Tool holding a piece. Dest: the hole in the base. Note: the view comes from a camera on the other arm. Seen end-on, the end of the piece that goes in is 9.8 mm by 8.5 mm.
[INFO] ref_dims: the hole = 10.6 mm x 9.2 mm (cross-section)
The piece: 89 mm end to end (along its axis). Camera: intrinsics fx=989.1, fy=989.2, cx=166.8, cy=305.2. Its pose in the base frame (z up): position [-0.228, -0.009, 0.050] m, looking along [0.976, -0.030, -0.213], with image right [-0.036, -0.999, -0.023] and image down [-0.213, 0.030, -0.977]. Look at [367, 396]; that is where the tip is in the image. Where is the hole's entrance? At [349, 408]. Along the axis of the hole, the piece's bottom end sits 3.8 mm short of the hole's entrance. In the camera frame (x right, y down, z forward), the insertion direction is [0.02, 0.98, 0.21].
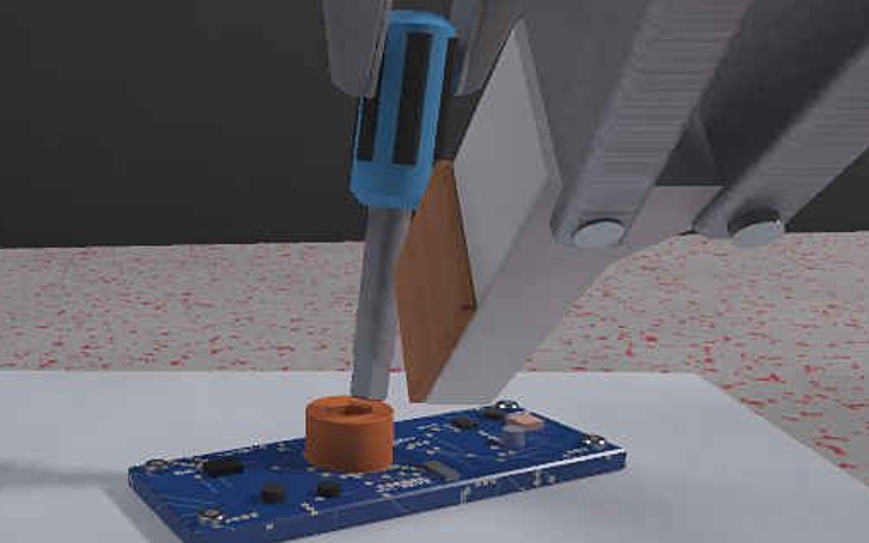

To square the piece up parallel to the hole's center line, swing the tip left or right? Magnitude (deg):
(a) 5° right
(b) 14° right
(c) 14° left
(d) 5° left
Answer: a
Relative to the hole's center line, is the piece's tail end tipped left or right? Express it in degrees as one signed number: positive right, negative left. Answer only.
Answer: 5
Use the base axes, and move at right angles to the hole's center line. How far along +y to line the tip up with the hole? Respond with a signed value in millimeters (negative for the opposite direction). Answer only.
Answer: 3.7
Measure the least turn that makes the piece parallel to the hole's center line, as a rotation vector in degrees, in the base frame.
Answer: [-6, -2, 0]
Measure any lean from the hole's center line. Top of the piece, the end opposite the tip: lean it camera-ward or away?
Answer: Camera-ward
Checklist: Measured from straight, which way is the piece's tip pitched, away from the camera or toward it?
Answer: The tip is pitched 3° toward the camera.
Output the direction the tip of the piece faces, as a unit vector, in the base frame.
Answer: [-0.04, 0.11, -0.99]
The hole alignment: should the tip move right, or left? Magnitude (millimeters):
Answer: left, 4.3 mm
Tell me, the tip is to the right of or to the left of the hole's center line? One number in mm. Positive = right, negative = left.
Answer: 4.3
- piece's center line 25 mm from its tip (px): [380, 294]
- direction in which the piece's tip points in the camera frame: [-0.08, 0.98, 0.17]
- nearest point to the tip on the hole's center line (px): [349, 393]
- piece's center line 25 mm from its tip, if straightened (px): [370, 295]
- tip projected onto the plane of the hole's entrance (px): [367, 411]
